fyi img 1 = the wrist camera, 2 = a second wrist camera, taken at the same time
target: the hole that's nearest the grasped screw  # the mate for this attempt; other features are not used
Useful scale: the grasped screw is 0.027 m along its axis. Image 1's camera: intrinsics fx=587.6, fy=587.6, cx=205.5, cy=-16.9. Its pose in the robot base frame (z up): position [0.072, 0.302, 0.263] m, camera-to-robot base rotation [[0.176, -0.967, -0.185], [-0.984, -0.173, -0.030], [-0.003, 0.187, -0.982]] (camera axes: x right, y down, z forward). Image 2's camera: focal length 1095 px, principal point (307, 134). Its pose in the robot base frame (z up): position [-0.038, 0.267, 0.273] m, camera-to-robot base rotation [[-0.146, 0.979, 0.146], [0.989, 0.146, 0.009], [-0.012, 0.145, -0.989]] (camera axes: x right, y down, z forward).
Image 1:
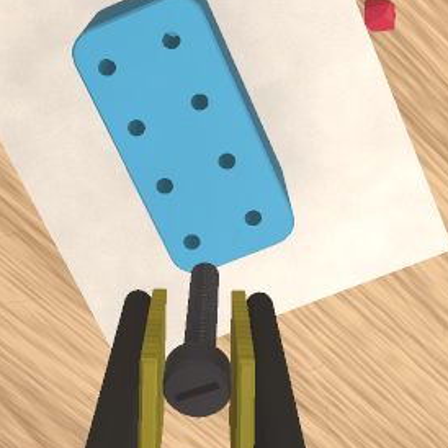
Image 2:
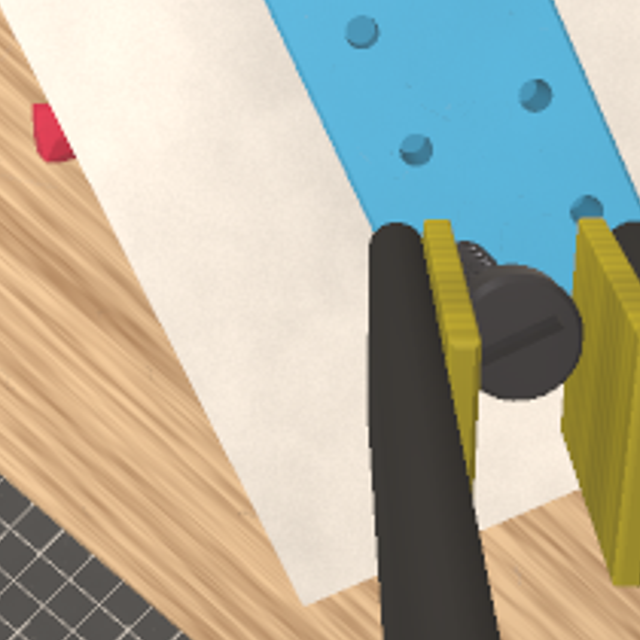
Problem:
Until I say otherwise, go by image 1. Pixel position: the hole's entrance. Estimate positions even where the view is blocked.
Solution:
(199, 102)
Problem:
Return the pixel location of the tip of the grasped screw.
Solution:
(205, 273)
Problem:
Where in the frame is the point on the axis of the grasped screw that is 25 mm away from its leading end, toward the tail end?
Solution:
(197, 379)
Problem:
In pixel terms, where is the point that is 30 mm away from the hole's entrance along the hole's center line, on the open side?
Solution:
(198, 139)
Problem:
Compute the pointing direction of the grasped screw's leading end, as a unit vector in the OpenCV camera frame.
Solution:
[0.05, -0.22, 0.97]
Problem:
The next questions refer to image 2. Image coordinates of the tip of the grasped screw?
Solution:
(464, 266)
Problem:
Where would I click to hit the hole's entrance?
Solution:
(416, 150)
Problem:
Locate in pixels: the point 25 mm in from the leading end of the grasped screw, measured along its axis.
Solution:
(514, 332)
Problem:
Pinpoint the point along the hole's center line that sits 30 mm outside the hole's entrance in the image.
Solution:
(432, 179)
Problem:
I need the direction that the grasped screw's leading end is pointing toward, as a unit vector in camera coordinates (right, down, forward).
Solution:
[-0.03, -0.11, 0.99]
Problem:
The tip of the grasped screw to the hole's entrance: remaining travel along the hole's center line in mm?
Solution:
89 mm
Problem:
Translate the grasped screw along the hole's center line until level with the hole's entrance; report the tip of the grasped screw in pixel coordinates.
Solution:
(404, 142)
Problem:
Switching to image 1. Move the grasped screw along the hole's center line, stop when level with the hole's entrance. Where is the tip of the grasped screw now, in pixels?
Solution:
(206, 106)
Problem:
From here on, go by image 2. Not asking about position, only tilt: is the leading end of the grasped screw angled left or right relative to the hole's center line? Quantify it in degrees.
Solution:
left, 3°
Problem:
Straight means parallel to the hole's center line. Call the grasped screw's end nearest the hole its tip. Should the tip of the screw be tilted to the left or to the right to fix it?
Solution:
The tip should be tilted to the right.
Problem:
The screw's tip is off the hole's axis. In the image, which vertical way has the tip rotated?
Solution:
Down
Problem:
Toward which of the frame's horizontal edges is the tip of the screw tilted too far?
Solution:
Toward the bottom edge
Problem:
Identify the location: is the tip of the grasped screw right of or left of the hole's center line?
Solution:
left
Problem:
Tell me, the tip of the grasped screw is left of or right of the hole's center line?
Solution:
left
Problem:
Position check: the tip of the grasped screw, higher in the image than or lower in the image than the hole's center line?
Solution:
higher
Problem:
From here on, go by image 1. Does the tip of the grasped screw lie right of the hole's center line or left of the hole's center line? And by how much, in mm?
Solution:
right, 2 mm
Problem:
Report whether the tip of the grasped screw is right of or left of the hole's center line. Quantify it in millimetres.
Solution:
right, 2 mm
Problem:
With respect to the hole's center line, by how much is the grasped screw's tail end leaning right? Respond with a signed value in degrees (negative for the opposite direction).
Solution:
-3
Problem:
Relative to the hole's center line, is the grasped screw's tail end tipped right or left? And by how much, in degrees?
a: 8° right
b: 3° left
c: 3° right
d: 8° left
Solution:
b
